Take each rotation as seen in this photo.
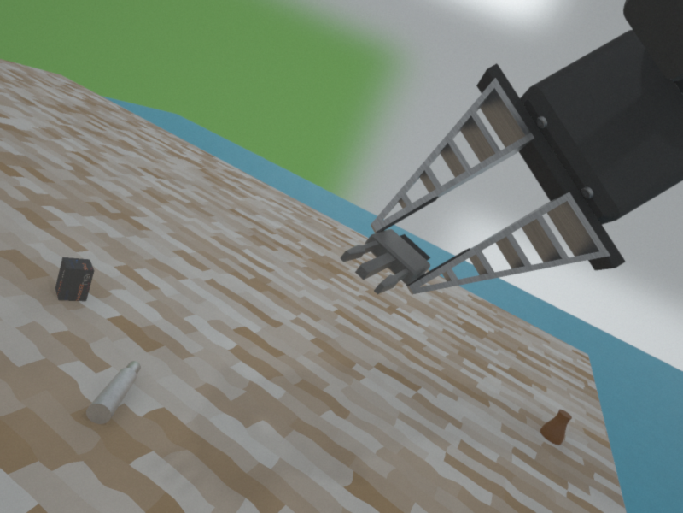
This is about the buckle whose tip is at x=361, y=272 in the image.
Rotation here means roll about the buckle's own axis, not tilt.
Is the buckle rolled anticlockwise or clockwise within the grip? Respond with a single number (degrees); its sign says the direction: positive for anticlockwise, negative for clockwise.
18
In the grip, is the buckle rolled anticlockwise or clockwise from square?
Anticlockwise
